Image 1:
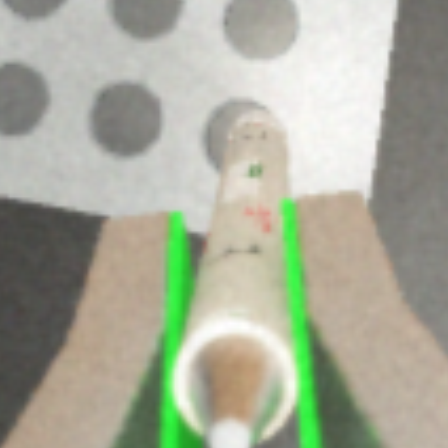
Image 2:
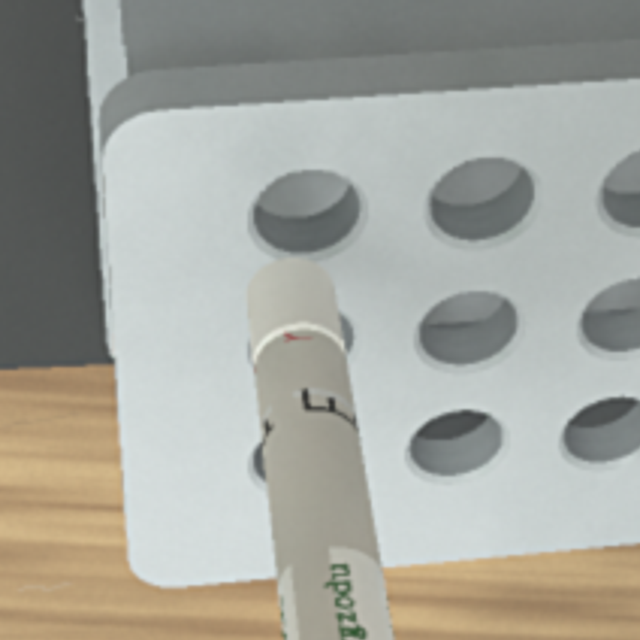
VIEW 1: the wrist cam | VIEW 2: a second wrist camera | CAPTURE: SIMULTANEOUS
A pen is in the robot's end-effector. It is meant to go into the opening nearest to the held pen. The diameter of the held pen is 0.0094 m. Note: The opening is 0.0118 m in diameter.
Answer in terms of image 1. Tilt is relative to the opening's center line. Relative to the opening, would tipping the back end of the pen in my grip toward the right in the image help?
No
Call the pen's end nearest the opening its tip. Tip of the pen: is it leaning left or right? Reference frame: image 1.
Left.
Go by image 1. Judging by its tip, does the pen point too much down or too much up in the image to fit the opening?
up
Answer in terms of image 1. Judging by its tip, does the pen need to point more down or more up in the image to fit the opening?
down
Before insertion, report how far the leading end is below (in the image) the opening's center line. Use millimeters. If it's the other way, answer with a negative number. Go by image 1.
-0.3
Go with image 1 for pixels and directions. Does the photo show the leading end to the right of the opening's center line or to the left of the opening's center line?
right
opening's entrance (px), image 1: (241, 140)
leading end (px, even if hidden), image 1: (259, 139)
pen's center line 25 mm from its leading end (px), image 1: (256, 168)
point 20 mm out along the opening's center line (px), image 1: (233, 143)
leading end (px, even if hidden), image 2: (289, 289)
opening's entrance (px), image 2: (307, 217)
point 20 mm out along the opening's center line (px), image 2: (334, 344)
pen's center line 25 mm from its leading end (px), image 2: (310, 441)
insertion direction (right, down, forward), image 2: [-0.14, -0.71, 0.69]
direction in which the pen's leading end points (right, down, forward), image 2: [-0.10, -0.61, 0.78]
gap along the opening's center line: 10.4 mm
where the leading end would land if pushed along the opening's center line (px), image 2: (277, 225)
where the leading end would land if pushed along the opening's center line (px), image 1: (262, 138)
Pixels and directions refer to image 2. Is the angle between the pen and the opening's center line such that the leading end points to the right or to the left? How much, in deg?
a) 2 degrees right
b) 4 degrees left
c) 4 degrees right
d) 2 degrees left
a
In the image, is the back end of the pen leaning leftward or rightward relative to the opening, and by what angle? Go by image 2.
Leftward, 2°
